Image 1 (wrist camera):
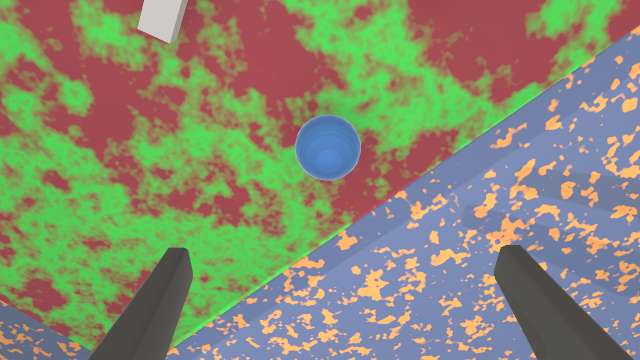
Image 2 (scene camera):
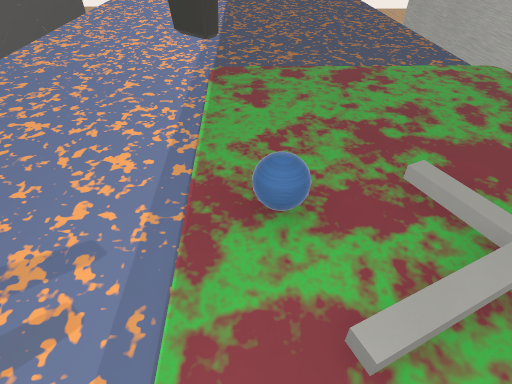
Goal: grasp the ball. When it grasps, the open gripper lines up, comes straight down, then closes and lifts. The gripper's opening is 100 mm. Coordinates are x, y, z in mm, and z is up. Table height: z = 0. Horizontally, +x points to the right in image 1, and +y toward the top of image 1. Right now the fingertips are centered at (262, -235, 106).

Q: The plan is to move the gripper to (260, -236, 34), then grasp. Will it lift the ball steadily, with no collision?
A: No

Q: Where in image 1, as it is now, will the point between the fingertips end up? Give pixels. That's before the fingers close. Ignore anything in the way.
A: (331, 162)

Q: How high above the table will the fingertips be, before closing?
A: 34 mm
